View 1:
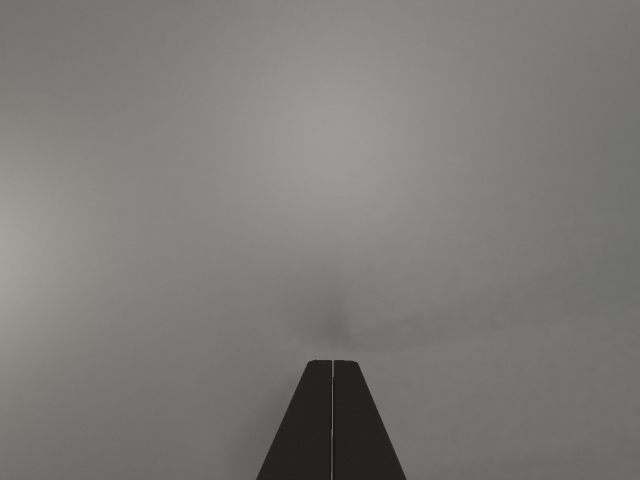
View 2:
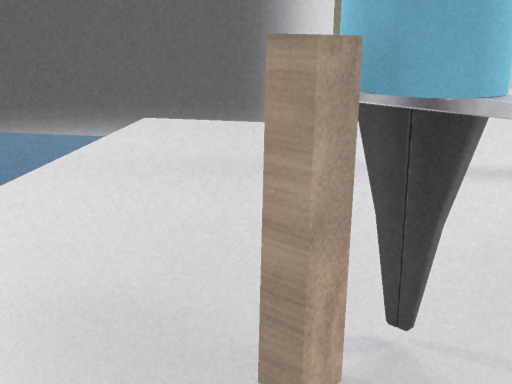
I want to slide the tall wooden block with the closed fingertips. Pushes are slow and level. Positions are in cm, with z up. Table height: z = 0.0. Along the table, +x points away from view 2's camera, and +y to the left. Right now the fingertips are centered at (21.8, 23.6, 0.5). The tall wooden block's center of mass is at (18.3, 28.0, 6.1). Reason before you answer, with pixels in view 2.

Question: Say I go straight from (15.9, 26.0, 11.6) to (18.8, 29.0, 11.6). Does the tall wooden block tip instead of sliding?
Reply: Center of mass: (306, 220)
Path: (392, 61) to (283, 55)
The push is 11.6 cm up, and the edge of the base is 1.1 cm past the center of mass.
Tipping takes table friction over about 0.1, and most tables have more.
Answer: Yes
